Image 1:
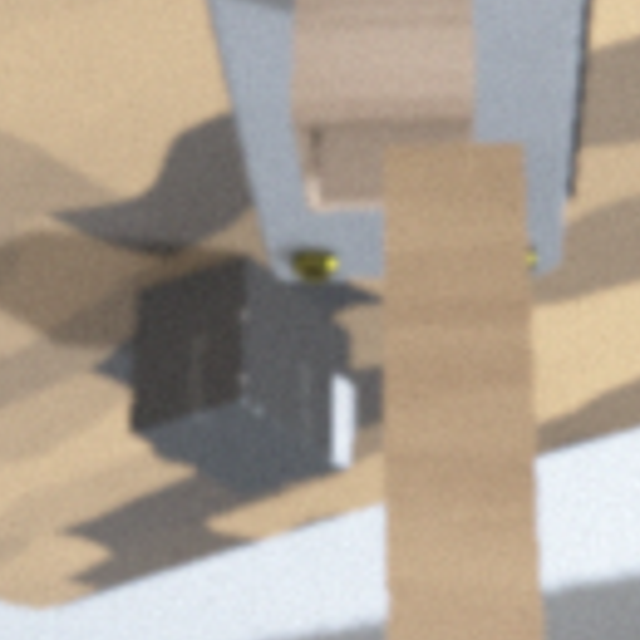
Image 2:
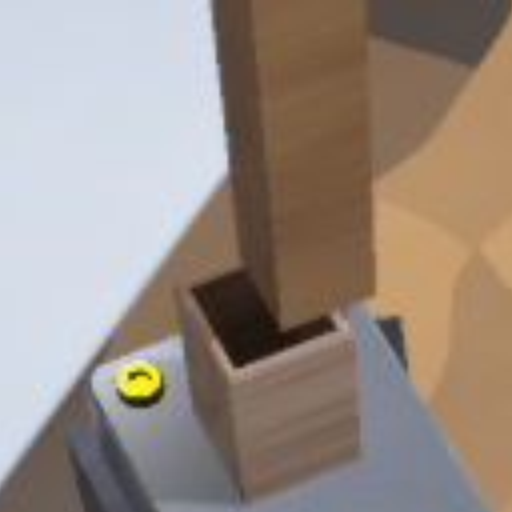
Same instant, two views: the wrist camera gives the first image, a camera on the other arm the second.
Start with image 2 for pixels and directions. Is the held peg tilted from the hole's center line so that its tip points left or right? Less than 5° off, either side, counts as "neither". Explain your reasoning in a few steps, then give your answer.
Tip at (307, 276)
30 mm back along its center line: (290, 53)
If it were straight, that would be at (289, 54)
The difference has a component of 1.2 px right
At about 11.0 px/mm, that's 1.2 / 11.0 = 0.1 mm
Its tail end leans asin(0.1 / 30) = 0° that way
Final answer: neither
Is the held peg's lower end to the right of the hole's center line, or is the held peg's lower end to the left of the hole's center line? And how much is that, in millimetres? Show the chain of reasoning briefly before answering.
Tip at (307, 276), hole at (263, 309)
Gap along the axis ≈ 1.9 mm
Pushed straight in, it lands at (308, 288)
Its miss has a component of 47.3 px right
Scale that way ≈ 9.7 px/mm
Offset = 47.3 / 9.7 = 4.9 mm
Final answer: right, 4.9 mm
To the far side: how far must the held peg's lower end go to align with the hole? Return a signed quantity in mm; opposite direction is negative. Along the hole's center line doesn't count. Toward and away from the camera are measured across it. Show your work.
Image 2: tip at (307, 276), hole at (263, 309)
Image 1: tip at (454, 181), hole at (387, 165)
Let g be the gap along the axis, d the offset away from image 2's camera, and s the offset to the right in image 2
s ≈ 4.9 mm
In image 2 it looks 2.8 mm out along the axis: 0.64 g + 0.77 d - 0.01 s = 2.8
In image 1 it looks 1.3 mm out along the axis: 0.83 g - 0.53 d + 0.17 s = 1.3
Solving: g = 1.9 mm, d = 2.1 mm
Final answer: -2.1
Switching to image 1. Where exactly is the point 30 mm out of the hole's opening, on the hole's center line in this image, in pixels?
(387, 509)
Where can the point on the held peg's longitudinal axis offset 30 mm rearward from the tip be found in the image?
(462, 531)
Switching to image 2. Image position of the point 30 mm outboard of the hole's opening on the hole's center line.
(239, 91)
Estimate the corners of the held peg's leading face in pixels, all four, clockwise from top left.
(239, 257), (332, 222), (376, 295), (282, 331)
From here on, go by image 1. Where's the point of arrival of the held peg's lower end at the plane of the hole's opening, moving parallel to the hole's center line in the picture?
(454, 161)
